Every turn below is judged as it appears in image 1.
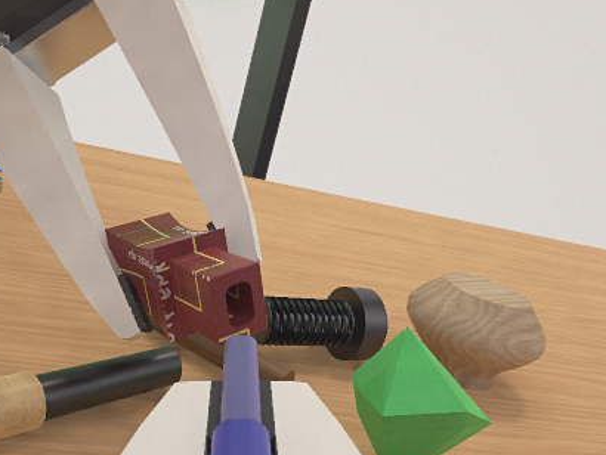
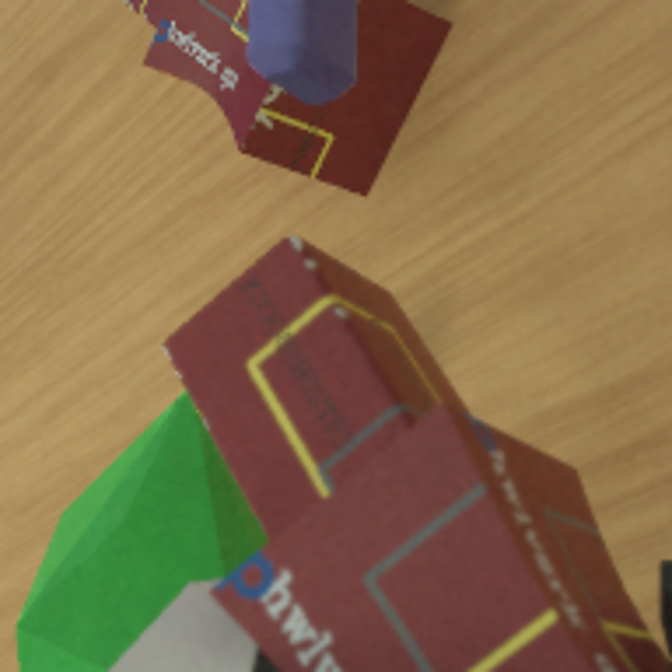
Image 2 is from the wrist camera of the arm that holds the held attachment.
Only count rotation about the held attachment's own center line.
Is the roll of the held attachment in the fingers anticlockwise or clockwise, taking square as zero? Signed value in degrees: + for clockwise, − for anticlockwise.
26

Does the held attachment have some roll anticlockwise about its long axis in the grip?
No
